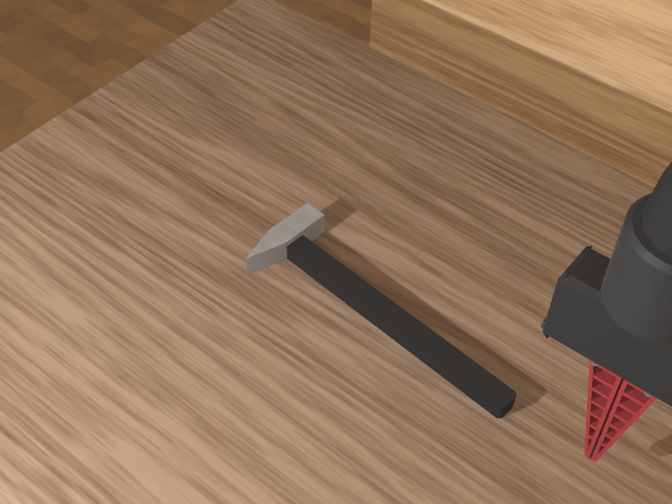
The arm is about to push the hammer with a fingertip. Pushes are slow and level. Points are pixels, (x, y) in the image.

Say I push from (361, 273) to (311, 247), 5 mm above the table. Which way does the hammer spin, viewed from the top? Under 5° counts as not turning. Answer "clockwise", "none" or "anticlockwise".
none
